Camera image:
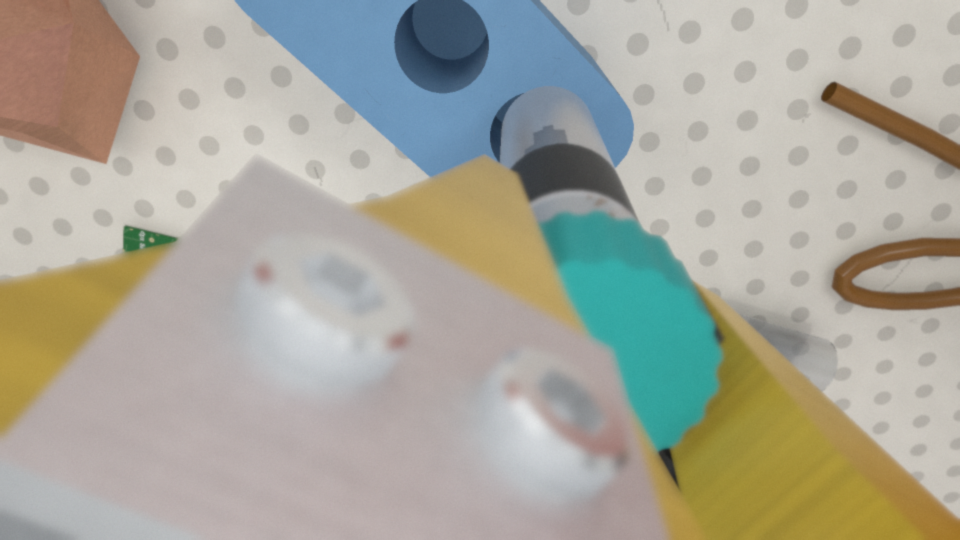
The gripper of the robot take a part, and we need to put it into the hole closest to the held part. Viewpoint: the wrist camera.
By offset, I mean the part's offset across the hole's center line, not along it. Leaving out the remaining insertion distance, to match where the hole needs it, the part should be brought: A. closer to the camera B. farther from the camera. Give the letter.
B
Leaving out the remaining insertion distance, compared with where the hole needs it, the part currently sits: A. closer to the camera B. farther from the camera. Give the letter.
A
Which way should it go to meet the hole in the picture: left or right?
Left
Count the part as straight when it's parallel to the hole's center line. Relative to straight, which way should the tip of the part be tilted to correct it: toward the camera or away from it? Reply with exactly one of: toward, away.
toward
